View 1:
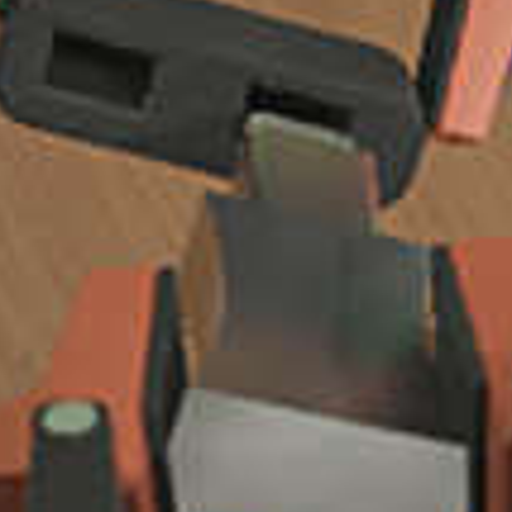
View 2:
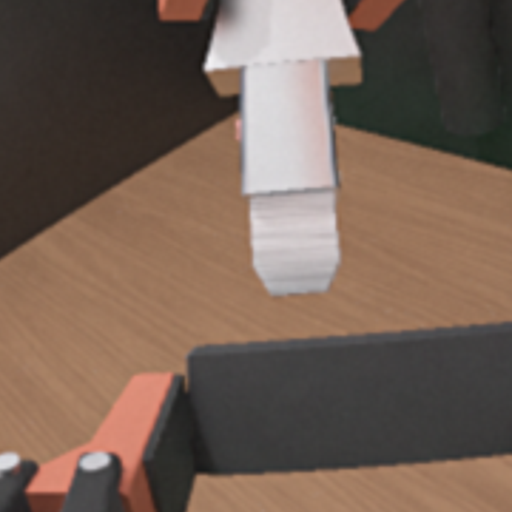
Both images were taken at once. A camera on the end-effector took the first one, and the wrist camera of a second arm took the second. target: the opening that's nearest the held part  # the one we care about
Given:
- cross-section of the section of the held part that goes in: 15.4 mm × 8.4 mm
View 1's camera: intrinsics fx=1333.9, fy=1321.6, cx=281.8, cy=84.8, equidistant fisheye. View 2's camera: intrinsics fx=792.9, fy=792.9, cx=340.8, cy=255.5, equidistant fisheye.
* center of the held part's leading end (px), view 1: [293, 138]
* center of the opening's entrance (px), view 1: [292, 125]
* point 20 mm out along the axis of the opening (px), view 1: [296, 177]
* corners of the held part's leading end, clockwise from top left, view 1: [266, 113], [331, 131], [320, 163], [255, 146]
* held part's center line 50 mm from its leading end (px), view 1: [306, 304]
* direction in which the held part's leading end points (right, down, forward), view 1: [-0.02, -0.35, 0.94]
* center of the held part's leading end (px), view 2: [300, 294]
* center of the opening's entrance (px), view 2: [301, 339]
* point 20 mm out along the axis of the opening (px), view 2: [294, 232]
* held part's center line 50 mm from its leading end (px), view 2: [284, 41]
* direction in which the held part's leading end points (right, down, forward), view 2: [0.07, 0.99, -0.13]
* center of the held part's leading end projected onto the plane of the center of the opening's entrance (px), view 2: [303, 338]
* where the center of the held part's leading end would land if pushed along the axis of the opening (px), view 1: [291, 118]
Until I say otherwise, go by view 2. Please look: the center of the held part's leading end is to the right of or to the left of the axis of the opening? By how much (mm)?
0 mm
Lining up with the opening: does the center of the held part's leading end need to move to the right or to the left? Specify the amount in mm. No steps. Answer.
0 mm
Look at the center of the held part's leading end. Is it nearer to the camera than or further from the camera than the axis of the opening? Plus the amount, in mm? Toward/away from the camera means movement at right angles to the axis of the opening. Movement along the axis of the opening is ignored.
nearer, 1 mm
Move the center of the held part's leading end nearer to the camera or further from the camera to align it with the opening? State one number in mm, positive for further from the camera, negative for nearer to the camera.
1
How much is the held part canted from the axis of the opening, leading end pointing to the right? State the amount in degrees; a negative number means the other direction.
0
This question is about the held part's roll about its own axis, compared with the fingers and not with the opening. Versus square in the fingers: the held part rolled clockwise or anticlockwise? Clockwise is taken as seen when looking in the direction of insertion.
clockwise
